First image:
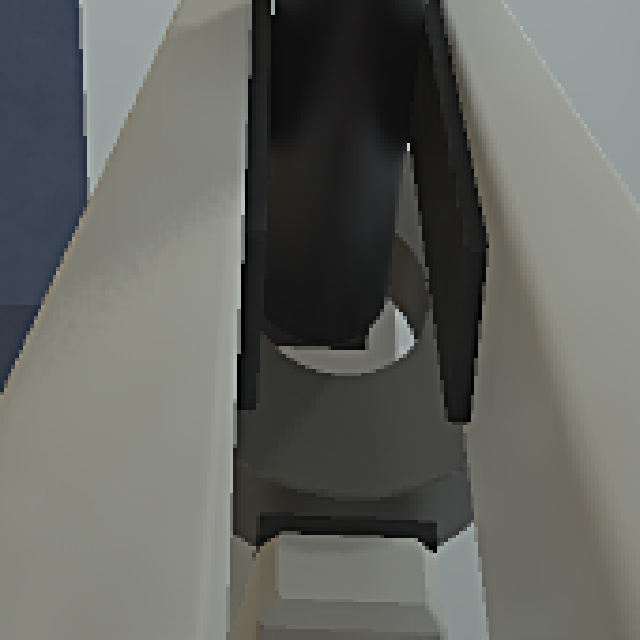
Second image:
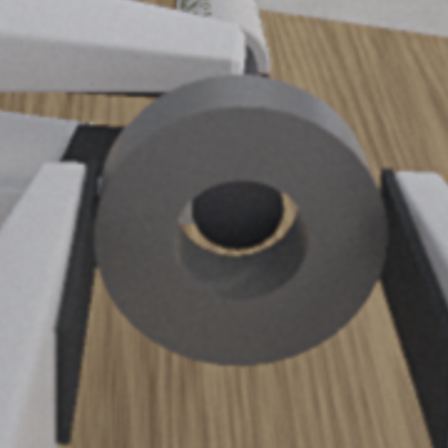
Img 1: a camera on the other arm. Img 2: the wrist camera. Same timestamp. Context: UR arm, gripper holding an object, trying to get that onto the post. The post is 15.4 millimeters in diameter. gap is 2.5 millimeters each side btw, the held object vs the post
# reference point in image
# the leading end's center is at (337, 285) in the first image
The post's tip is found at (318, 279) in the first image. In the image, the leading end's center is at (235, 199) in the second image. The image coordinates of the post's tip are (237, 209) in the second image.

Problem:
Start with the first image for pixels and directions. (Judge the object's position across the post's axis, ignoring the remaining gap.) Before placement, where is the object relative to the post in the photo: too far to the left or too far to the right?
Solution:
It's too far to the right.
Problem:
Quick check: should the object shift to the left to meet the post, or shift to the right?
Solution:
It should shift to the left.
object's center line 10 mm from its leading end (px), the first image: (330, 350)
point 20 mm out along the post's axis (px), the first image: (304, 406)
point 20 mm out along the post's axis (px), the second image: (247, 296)
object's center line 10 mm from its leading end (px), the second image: (240, 239)
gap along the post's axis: 0 mm
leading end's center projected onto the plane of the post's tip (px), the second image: (235, 198)
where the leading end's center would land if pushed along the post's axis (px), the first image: (337, 283)
